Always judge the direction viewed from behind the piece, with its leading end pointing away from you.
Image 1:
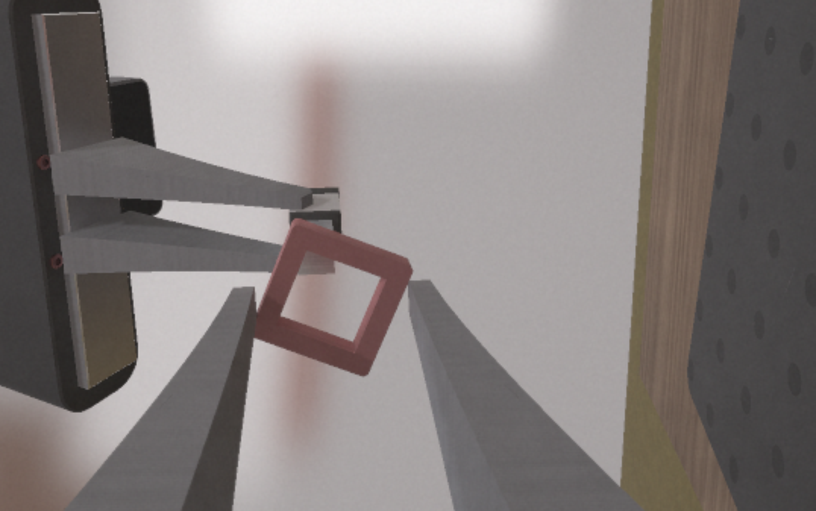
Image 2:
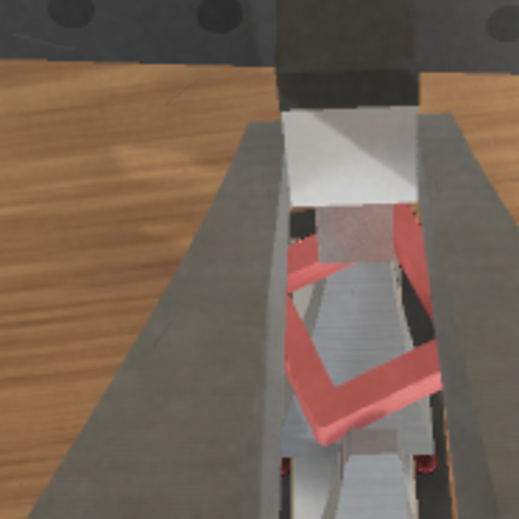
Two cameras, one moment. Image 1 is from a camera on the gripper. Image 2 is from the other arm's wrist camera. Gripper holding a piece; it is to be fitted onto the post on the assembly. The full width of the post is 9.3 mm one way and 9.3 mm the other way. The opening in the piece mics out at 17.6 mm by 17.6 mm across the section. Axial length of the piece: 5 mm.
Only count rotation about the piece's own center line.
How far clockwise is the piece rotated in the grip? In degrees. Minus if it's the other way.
24
